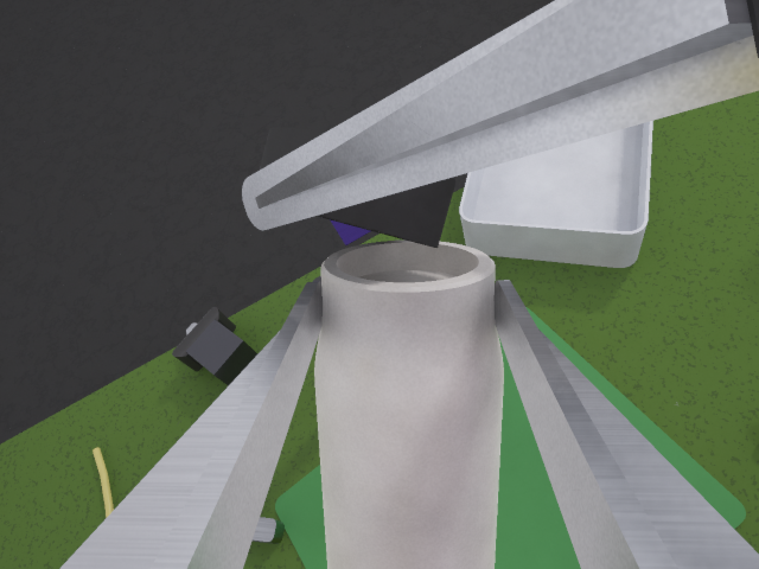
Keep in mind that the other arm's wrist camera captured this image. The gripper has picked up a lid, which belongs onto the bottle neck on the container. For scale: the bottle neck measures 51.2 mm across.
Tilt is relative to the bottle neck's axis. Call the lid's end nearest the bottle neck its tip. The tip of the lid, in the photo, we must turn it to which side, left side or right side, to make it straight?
right
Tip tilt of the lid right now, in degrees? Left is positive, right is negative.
+17°
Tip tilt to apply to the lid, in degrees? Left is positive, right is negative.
-17°
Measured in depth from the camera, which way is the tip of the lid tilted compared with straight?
Toward the camera
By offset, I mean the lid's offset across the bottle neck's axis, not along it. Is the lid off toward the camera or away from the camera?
away from the camera
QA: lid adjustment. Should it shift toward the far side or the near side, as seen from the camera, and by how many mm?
Near side, 3 mm
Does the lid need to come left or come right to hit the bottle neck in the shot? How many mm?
Right, 18 mm
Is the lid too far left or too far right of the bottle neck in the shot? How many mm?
Left, 18 mm
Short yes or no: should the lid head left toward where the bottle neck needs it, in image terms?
No
